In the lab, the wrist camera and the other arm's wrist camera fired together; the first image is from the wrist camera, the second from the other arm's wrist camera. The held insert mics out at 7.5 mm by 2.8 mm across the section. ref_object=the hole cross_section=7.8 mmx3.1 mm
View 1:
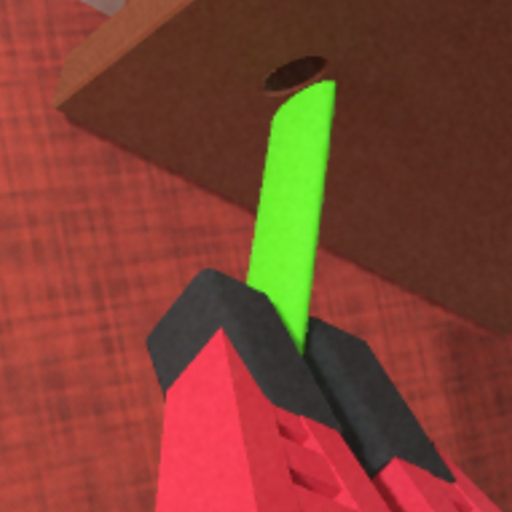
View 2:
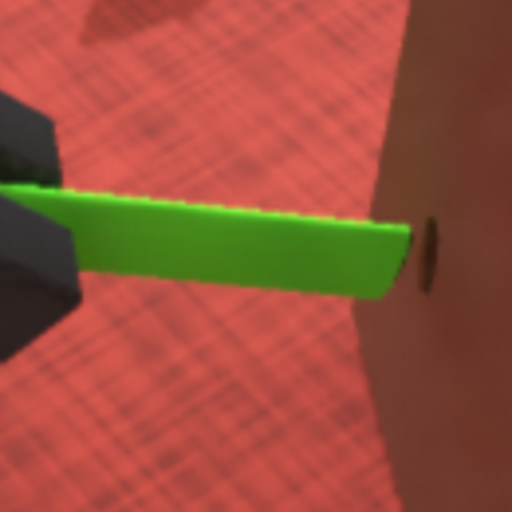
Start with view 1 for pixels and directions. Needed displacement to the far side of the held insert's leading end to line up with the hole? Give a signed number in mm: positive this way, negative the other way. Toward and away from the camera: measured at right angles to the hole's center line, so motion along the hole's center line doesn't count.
+0.2
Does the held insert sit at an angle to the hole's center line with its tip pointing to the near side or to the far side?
far side
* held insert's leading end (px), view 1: (304, 101)
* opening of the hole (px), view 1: (293, 76)
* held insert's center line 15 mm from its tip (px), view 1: (286, 227)
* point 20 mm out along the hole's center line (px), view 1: (245, 266)
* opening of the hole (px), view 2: (427, 258)
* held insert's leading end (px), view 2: (397, 264)
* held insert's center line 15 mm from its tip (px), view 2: (194, 244)
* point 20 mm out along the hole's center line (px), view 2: (151, 283)
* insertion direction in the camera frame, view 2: [0.99, -0.09, 0.10]
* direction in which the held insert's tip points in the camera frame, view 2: [0.97, 0.10, 0.22]
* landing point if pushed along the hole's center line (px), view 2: (433, 261)
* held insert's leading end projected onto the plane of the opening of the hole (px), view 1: (310, 77)
